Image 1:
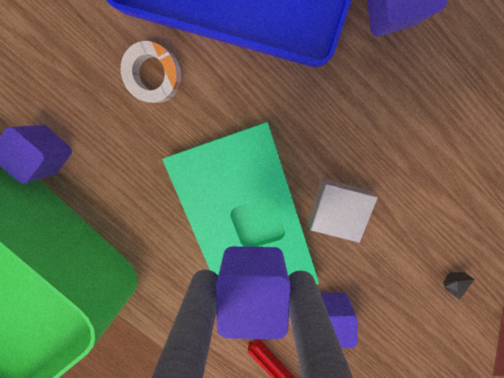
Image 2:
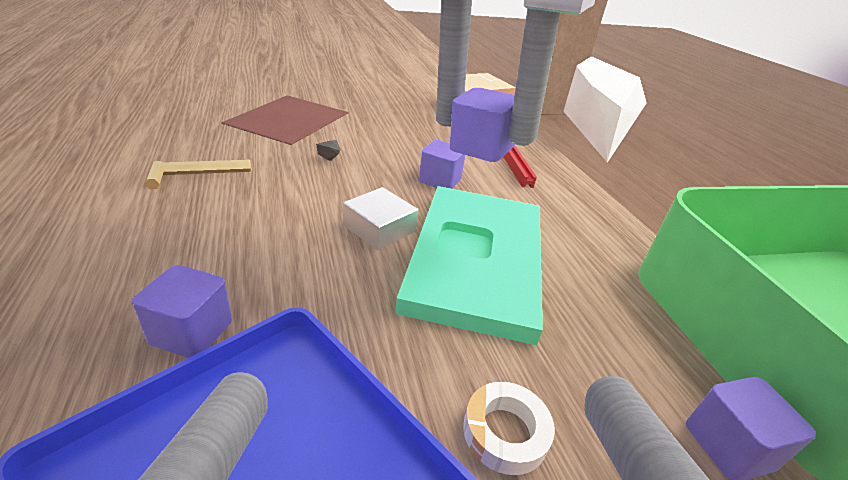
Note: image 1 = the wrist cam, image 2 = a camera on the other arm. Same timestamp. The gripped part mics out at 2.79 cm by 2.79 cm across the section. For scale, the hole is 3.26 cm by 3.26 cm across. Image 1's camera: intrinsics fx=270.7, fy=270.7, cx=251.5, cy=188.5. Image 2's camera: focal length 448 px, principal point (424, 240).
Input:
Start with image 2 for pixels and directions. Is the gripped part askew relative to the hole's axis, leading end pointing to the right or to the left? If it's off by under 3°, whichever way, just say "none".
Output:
right
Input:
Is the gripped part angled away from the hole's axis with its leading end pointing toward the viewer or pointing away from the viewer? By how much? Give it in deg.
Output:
away, 2°
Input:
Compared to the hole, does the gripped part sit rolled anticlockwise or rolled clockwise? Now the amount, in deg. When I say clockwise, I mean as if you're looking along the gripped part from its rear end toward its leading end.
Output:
clockwise, 20°
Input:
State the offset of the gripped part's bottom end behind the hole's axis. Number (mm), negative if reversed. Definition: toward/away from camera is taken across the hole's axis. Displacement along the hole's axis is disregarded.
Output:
-0.7
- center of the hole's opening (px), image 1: (257, 223)
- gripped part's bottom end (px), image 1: (253, 273)
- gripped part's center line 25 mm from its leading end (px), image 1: (252, 307)
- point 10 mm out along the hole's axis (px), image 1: (257, 230)
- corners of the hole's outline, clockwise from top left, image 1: (227, 209), (273, 195), (287, 238), (243, 250)
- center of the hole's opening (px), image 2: (465, 239)
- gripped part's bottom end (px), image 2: (482, 146)
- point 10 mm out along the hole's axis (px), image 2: (468, 225)
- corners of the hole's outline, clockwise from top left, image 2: (443, 219), (494, 229), (490, 260), (434, 249)
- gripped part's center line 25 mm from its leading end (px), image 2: (487, 99)
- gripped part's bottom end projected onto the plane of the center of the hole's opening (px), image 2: (464, 239)
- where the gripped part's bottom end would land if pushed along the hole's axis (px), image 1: (258, 222)
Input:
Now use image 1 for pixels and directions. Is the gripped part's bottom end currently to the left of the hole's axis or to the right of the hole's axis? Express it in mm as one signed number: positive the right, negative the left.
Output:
0.7
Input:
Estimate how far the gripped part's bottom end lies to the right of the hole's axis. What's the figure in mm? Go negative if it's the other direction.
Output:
0.7
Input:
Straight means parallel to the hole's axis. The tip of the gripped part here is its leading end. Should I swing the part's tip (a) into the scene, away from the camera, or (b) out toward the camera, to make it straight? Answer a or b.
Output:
b
